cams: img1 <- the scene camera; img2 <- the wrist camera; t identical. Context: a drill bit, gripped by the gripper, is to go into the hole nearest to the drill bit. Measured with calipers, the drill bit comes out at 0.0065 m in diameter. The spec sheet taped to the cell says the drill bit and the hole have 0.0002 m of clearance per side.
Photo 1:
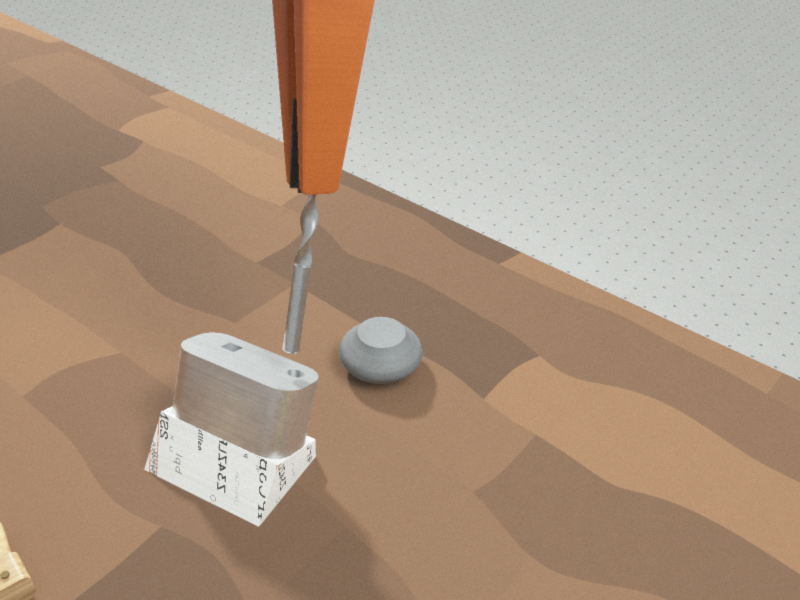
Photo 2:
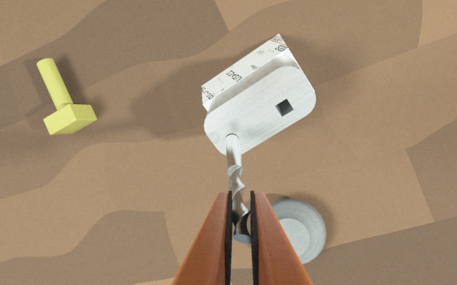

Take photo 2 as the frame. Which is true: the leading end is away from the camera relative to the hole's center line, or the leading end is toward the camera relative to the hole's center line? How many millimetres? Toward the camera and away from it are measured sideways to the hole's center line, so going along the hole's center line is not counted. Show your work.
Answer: Photo 2: leading end at [231, 140], hole at [232, 140]
Photo 1: leading end at [290, 351], hole at [295, 373]
Let g be the gap along the axis, d the offset away from photo 2's camera, and s the offset to the right in photo 2
s ≈ 0.0 mm
In photo 2 it looks 0.2 mm out along the axis: 0.37 g + 0.93 d = 0.2
In photo 1 it looks 8.0 mm out along the axis: 0.91 g + 0.15 d + 0.39 s = 8.0
Solving: g = 9.4 mm, d = -3.5 mm
Final answer: Toward, 3.5 mm
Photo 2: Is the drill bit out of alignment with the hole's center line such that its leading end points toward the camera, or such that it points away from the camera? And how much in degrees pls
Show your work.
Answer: Leading end at [231, 140]
50 mm back along its center line: [238, 192]
If it were straight, that would be at [225, 192]
The difference has a component of 1.3 px toward the camera
At about 2.48 px/mm, that's 1.3 / 2.48 = 0.5 mm
Its back end leans asin(0.5 / 50) = 1° that way, so its leading end points away from the camera
Final answer: Away, 1°
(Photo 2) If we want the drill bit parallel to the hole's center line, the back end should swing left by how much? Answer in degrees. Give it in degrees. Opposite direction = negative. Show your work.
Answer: Leading end at [231, 140]
50 mm back along its center line: [238, 192]
If it were straight, that would be at [225, 192]
The difference has a component of 12.5 px right
At about 2.84 px/mm, that's 12.5 / 2.84 = 4.4 mm
Its back end leans asin(4.4 / 50) = 5° that way, so its leading end points left
Final answer: 5
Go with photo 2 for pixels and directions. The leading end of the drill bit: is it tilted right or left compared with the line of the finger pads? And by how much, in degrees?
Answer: Left, 4°
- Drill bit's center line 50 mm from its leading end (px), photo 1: [308, 223]
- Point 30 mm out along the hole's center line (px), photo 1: [308, 301]
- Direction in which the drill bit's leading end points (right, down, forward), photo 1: [-0.16, 0.96, 0.24]
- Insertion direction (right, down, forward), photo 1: [-0.20, 0.93, 0.31]
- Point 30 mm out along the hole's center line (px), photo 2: [228, 165]
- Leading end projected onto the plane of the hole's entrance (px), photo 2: [232, 133]
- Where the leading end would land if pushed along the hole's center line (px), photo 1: [286, 373]
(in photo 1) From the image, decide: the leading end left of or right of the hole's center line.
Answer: Left
